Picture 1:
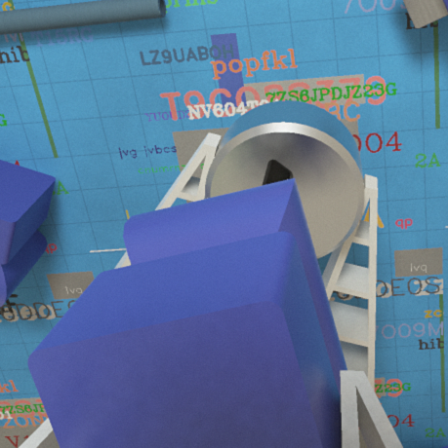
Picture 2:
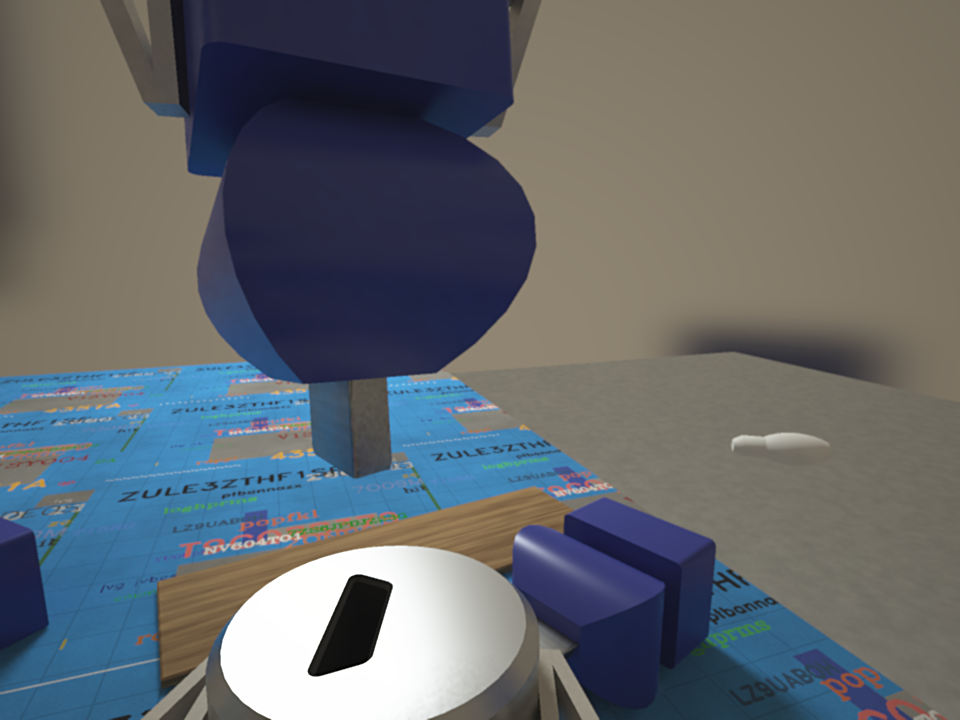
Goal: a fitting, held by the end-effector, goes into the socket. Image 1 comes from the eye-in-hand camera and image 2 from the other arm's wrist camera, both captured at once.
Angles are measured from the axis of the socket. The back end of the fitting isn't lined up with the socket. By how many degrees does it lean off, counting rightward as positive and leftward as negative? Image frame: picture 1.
-3°

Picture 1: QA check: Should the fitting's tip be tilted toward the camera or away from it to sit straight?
The tip should be tilted 7° toward the camera.

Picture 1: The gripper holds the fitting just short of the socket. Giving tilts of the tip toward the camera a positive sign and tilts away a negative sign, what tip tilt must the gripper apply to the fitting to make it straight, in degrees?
+7°

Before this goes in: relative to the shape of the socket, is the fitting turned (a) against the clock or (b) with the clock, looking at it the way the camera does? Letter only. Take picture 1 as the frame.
a

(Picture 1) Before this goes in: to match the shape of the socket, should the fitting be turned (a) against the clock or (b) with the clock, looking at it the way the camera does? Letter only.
b

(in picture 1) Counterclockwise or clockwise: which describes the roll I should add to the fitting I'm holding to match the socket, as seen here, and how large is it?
Clockwise, 30°.
